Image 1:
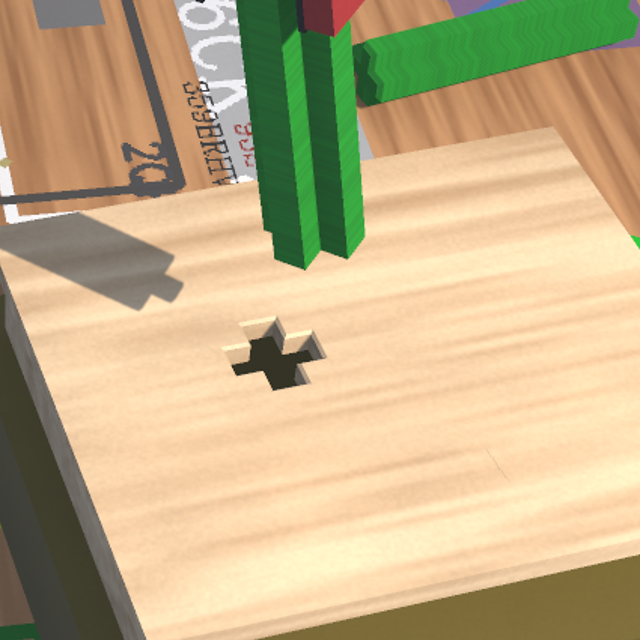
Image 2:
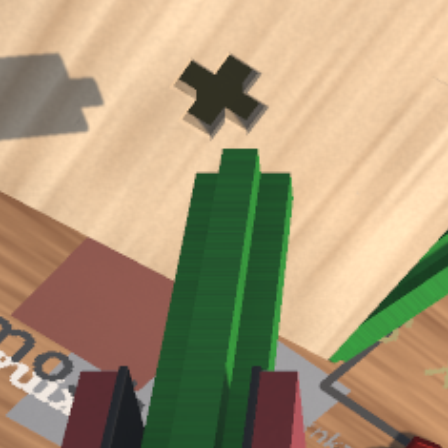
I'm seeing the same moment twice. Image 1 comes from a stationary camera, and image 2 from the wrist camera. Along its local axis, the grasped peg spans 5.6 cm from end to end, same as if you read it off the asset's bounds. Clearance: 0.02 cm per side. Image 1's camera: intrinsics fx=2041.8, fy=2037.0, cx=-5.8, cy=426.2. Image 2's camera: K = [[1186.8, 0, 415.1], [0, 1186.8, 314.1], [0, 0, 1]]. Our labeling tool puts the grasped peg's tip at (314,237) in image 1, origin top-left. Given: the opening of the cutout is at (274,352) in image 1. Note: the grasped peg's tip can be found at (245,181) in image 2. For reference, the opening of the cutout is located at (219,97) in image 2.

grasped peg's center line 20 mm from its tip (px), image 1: (303,121)
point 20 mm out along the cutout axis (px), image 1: (289,244)
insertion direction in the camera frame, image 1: [0.00, 0.67, 0.74]
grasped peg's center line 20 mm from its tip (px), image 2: (229,289)
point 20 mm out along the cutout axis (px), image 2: (219,167)
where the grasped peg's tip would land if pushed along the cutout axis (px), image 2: (243,98)
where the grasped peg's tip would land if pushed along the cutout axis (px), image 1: (294,364)
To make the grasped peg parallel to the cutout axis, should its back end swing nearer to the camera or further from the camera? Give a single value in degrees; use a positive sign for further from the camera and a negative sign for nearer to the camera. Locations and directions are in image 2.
-8.9
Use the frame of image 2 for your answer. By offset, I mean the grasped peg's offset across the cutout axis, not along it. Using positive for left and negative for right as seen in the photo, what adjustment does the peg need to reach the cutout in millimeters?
+3.5 mm
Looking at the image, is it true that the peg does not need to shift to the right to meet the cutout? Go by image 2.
Yes
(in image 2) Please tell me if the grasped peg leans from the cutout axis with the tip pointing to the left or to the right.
right
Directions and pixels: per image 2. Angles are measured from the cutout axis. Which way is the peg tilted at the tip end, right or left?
Right
